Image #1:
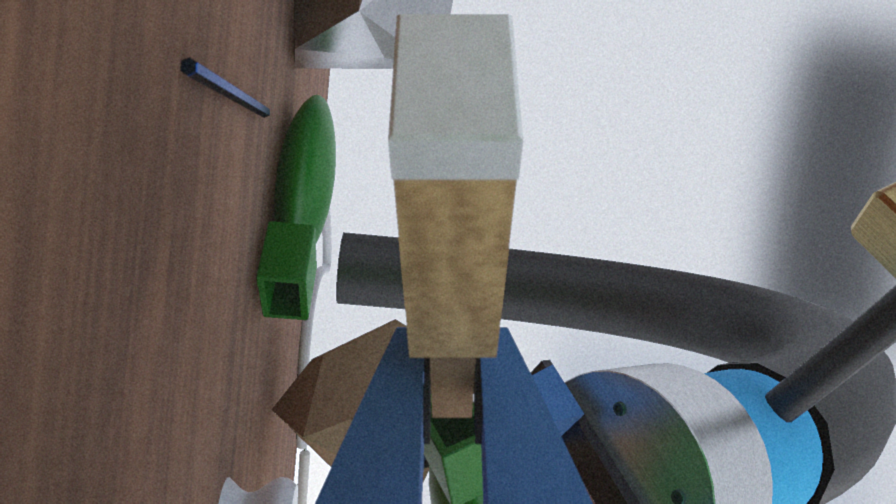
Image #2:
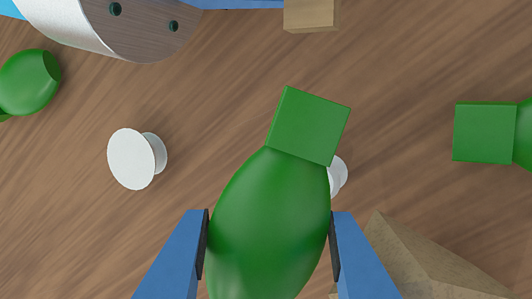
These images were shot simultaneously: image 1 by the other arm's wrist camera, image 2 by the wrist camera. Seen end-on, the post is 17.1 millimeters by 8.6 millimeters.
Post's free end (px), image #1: (451, 381)
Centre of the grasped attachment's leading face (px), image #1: (449, 414)
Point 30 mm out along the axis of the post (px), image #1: (451, 433)
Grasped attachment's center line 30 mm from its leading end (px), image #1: (463, 485)
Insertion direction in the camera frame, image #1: [0.00, -0.60, -0.80]
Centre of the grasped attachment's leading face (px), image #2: (316, 97)
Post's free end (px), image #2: (311, 29)
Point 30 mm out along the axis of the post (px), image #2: (309, 120)
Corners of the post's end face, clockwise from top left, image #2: (283, 29), (333, 25), (340, 30), (292, 33)
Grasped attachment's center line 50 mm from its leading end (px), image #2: (267, 233)
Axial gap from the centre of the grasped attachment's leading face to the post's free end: 22.2 mm
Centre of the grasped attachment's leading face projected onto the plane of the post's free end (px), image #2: (318, 29)
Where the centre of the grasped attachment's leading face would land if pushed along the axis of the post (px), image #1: (449, 373)
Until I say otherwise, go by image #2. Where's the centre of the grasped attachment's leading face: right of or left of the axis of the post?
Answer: Right
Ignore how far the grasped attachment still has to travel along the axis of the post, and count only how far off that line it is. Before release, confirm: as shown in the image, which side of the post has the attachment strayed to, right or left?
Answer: Right
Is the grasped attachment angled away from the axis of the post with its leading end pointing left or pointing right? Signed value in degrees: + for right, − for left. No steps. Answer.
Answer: 18
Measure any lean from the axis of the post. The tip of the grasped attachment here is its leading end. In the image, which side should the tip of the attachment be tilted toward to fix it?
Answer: Left
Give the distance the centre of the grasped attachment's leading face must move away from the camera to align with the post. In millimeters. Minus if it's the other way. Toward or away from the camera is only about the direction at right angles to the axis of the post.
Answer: 0.2
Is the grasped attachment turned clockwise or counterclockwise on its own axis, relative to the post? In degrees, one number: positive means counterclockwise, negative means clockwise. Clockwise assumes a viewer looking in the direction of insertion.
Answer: -25
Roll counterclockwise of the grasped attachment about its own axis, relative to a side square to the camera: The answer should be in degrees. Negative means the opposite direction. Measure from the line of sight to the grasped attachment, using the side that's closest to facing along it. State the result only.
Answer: -6
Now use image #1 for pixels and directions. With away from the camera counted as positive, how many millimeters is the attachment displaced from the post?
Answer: 2.0 mm
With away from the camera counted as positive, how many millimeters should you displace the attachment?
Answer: -2.0 mm
